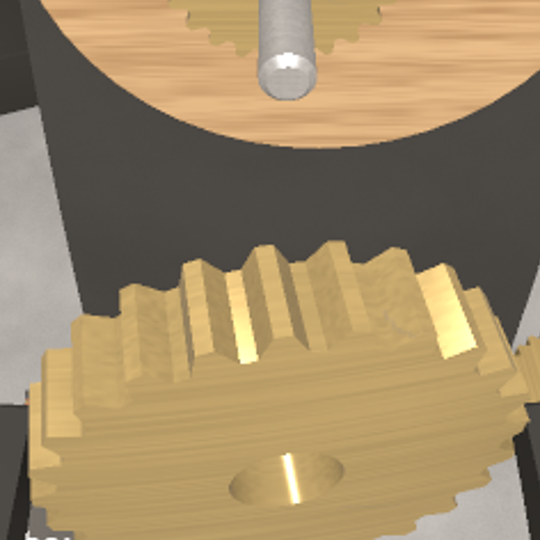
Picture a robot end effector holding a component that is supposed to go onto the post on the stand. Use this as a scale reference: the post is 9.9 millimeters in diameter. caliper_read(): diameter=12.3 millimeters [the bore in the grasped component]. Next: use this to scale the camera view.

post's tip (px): [287, 83]
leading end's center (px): [270, 401]
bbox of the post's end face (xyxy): [267, 66, 308, 99]
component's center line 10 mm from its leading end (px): [286, 478]
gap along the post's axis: 62.3 mm
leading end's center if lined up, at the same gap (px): [299, 415]
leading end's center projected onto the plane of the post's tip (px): [267, 67]

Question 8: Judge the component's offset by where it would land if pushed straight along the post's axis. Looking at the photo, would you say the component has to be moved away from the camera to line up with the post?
Yes

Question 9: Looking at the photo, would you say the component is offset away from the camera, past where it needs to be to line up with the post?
No

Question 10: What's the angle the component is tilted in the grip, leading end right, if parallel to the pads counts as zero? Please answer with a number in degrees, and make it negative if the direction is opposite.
-9

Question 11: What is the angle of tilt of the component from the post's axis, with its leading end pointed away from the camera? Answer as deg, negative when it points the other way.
0

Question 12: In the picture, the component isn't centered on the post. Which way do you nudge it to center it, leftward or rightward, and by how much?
Rightward, 3.2 mm

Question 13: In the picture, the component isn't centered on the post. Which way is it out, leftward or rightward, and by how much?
Leftward, 3.2 mm
